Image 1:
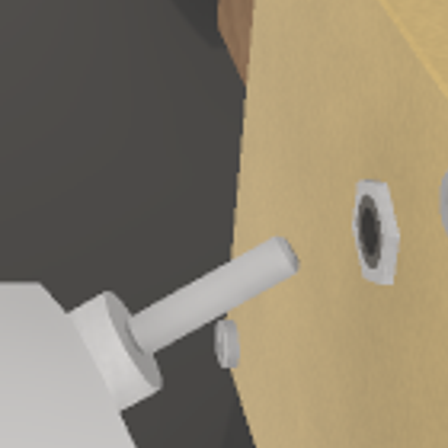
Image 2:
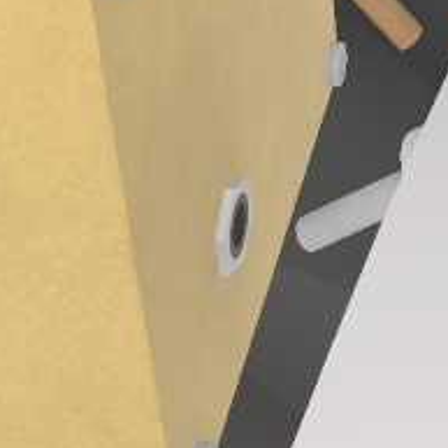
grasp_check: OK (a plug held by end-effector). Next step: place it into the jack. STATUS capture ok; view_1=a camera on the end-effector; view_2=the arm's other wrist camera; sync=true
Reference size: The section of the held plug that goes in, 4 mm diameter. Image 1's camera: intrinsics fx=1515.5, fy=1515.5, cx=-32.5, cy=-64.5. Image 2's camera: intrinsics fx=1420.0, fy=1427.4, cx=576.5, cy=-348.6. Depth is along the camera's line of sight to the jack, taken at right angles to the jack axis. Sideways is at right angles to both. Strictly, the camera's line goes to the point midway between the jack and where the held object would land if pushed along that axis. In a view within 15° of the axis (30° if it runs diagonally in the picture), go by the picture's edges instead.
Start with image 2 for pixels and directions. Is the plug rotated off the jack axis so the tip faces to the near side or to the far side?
Far side
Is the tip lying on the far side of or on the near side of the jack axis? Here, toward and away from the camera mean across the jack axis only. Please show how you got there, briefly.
Image 2: tip at x=303, y=236, jack at x=239, y=225
Image 1: tip at x=292, y=251, jack at x=369, y=231
Let g be the gap along the axis, d the offset away from image 2's camera, and s the offset downward in image 2
s ≈ 0.8 mm
In image 2 it looks 7.4 mm out along the axis: 0.97 g + 0.26 d = 7.4
In image 1 it looks 1.6 mm across the axis (down is positive): -0.99 d - 0.13 s = 1.6
Solving: g = 8.1 mm, d = -1.7 mm
=> Near side
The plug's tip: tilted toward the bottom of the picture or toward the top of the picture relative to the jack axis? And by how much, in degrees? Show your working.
Tip at x=303, y=236
10 mm back along its center line: x=372, y=203
If it were straight, that would be at x=389, y=240
The difference has a component of 35.7 px toward the top of the picture
At about 9.56 px/mm, that's 35.7 / 9.56 = 3.7 mm
Its tail end leans asin(3.7 / 10) = 22° that way, so its tip points toward the bottom of the picture
=> Down, 22°
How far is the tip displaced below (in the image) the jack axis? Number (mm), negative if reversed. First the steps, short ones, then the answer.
Tip at x=303, y=236, jack at x=239, y=225
Gap along the axis ≈ 8.1 mm
Pushed straight in, it lands at x=234, y=232
Its miss has a component of 7.1 px toward the bottom of the picture
Scale that way ≈ 9.44 px/mm
Offset = 7.1 / 9.44 = 0.8 mm
=> 0.8
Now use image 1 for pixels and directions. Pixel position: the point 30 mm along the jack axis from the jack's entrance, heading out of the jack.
x=65, y=242
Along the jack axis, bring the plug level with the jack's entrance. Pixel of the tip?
x=374, y=247
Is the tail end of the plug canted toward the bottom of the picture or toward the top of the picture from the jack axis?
Down
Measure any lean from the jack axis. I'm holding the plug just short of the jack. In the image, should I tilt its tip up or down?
Down
